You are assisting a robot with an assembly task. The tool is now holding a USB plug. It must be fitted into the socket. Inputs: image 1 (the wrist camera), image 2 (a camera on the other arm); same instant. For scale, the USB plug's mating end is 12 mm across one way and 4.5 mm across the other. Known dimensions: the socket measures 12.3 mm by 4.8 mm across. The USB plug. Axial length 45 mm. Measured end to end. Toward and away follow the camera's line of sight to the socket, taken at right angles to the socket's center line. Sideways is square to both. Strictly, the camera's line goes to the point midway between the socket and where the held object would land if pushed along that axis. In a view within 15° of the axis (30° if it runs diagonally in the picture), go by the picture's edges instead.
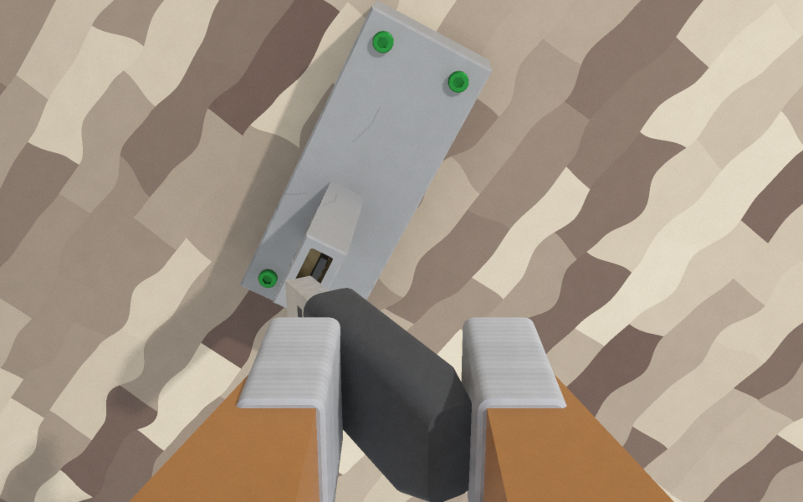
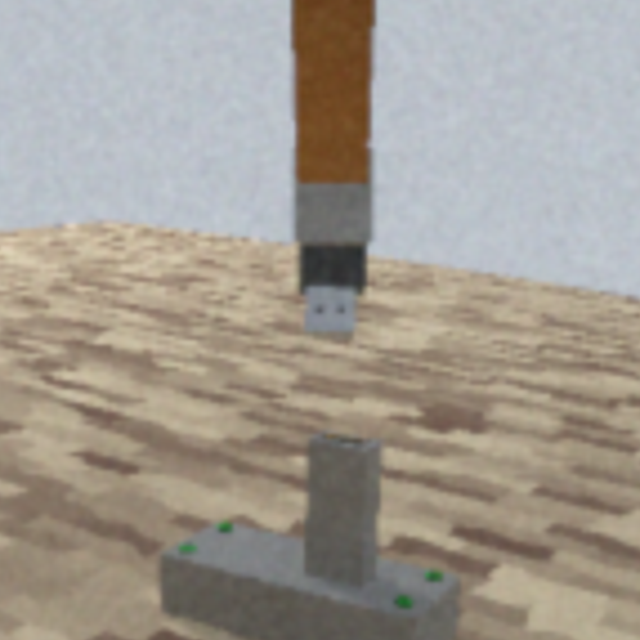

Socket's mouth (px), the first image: [309, 279]
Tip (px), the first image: [299, 312]
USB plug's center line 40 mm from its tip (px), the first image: [429, 433]
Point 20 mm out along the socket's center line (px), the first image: [290, 325]
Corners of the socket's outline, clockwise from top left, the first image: [311, 247], [333, 258], [307, 309], [285, 299]
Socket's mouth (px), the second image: [345, 439]
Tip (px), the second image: [329, 335]
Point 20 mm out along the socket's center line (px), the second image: [349, 359]
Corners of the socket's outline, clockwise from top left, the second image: [318, 437], [327, 433], [372, 441], [363, 446]
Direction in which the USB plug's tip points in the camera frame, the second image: [0.01, 0.96, -0.28]
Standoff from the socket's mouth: 25 mm
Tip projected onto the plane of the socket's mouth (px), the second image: [325, 435]
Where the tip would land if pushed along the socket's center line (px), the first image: [321, 254]

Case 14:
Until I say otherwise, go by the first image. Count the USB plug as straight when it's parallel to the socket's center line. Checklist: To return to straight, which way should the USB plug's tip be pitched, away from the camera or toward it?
The tip should be pitched 14° toward the camera.

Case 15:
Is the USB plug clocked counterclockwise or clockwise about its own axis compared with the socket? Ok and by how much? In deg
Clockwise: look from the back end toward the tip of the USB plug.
Counterclockwise, 27°

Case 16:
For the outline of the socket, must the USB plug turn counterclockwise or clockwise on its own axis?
Clockwise

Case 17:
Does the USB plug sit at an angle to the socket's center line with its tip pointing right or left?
Left

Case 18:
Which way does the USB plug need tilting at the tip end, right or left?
Right

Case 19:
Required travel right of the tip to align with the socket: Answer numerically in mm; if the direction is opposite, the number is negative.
-1

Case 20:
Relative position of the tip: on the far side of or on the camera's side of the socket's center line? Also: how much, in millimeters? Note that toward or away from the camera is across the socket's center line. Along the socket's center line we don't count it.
Camera's side, 6 mm

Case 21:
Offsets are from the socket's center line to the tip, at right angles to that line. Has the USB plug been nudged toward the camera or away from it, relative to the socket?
Toward it
